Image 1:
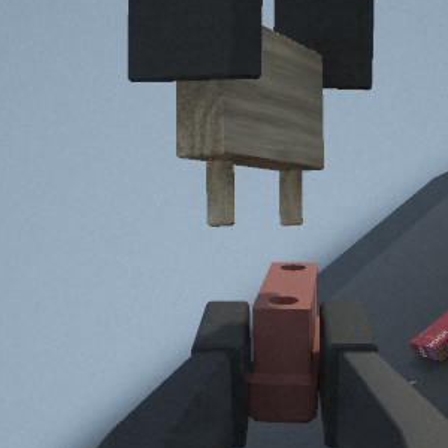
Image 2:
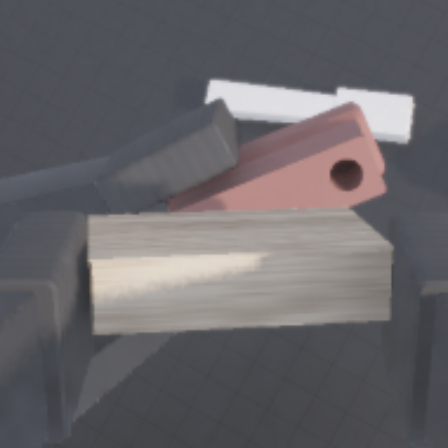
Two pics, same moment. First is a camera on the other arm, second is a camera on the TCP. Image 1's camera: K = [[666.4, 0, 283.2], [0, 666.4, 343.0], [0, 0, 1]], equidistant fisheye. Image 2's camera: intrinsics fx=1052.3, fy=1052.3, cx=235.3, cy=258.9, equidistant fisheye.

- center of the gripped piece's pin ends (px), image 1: [259, 226]
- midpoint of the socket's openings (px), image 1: [288, 282]
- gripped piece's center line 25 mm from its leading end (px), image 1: [257, 101]
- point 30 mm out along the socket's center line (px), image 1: [288, 142]
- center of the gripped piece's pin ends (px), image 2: [210, 224]
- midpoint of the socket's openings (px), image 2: [275, 203]
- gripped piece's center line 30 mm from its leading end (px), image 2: [235, 273]
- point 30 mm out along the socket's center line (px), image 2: [279, 263]
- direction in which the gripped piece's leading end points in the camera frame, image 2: [-0.14, -0.26, 0.96]
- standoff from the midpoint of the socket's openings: 14.1 mm
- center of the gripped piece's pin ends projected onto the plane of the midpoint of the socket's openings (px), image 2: [213, 199]
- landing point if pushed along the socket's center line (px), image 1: [260, 294]
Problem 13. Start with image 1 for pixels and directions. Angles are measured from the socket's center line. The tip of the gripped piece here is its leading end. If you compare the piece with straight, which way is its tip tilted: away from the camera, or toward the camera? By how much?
Toward the camera, 10 degrees
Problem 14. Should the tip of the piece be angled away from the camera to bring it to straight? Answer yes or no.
yes
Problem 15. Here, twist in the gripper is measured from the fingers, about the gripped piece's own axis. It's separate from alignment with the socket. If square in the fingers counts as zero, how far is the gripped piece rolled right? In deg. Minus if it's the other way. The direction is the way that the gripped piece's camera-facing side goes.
0
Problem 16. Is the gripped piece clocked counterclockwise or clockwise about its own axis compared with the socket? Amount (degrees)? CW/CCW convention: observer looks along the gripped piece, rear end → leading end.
clockwise, 23°
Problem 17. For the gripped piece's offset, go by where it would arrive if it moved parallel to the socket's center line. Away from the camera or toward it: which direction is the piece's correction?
Away from the camera.
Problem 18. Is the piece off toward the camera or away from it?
toward
